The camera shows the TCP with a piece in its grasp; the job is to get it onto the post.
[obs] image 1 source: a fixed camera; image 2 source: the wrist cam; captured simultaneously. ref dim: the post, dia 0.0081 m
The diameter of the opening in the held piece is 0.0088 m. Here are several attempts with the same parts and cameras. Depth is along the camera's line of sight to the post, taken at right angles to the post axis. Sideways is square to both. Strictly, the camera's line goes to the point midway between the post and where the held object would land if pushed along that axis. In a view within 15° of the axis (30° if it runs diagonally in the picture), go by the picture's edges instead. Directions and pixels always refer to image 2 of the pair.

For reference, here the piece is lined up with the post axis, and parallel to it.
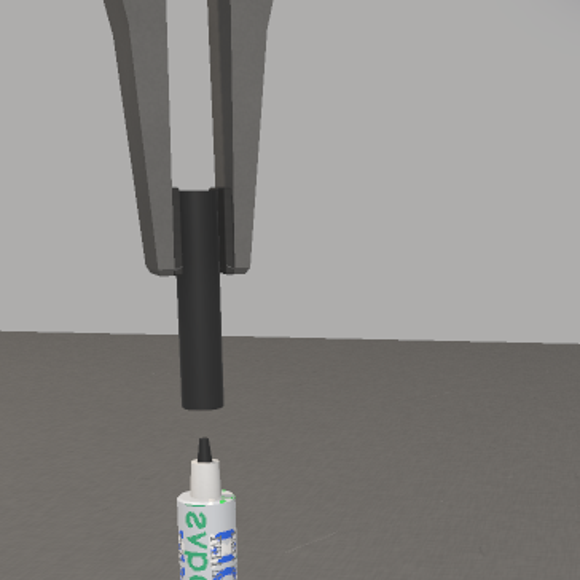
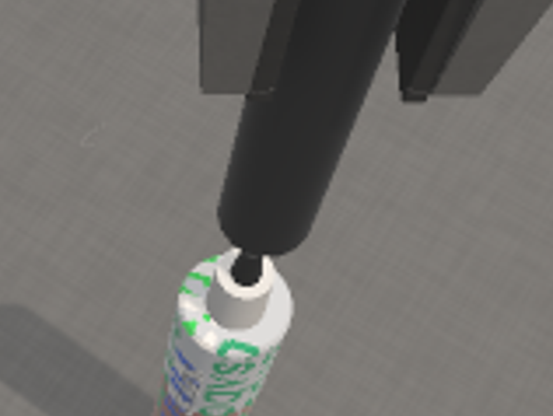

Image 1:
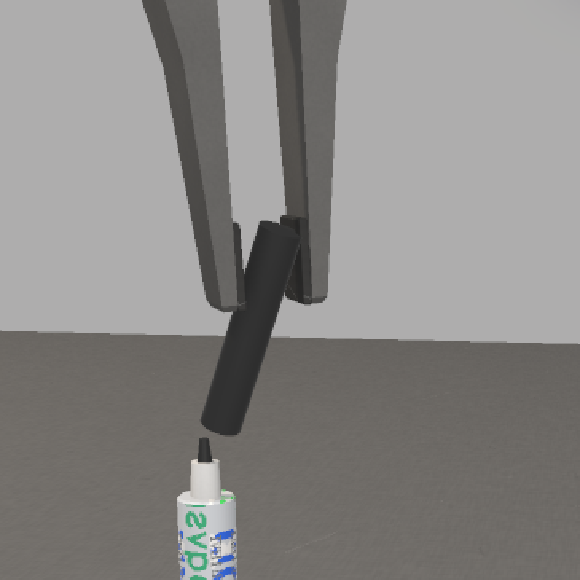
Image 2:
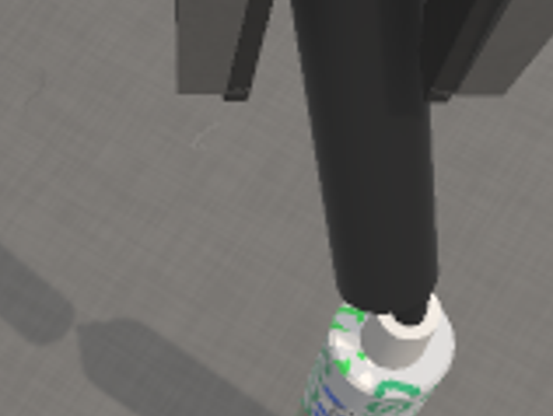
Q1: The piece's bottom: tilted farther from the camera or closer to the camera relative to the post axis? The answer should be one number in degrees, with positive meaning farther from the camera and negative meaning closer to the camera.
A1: -8
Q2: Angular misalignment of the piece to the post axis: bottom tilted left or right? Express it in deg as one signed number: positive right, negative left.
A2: 20
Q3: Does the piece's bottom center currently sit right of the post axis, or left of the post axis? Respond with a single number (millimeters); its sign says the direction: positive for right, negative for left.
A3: -3.9

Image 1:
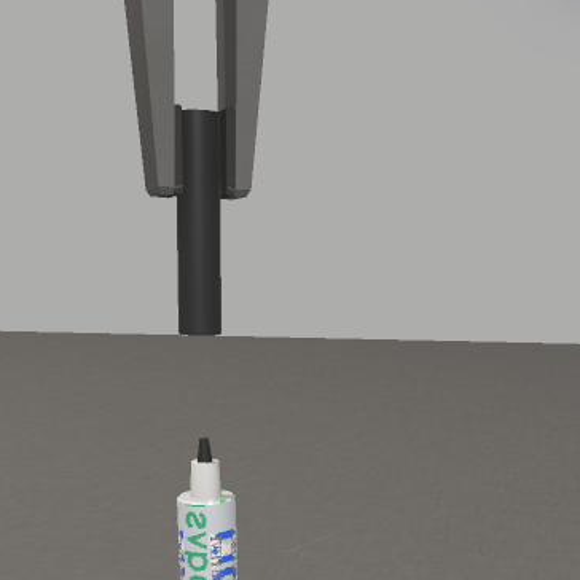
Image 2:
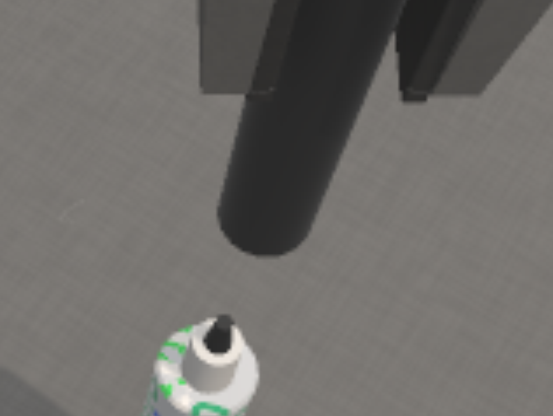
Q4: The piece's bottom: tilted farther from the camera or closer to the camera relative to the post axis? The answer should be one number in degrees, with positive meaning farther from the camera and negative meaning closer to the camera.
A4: 4
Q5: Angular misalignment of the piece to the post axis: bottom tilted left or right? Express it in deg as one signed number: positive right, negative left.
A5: 1
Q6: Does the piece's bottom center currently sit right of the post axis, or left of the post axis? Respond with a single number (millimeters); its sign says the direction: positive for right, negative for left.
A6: 0.1
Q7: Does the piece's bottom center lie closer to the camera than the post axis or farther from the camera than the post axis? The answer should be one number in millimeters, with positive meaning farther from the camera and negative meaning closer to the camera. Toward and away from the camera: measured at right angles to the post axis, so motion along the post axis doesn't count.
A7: -0.2

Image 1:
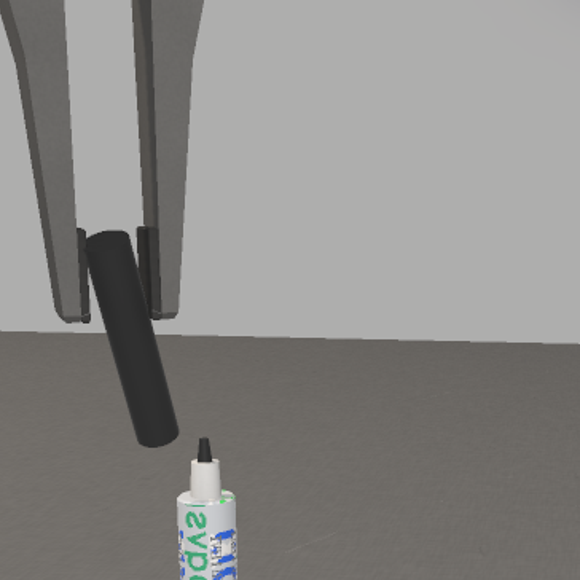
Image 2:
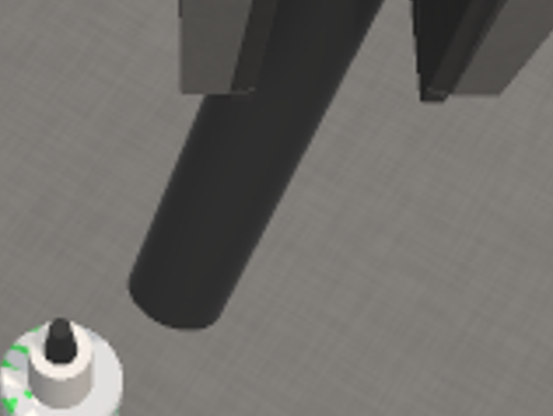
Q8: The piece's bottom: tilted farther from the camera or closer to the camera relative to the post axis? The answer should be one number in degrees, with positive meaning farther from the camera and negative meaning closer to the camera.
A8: -22
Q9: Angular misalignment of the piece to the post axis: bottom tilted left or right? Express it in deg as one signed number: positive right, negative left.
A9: -12
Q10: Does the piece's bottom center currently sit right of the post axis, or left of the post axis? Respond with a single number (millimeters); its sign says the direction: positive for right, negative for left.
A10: 12.1
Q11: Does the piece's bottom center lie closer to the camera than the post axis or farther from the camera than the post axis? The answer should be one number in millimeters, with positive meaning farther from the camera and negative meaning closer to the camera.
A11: 4.2
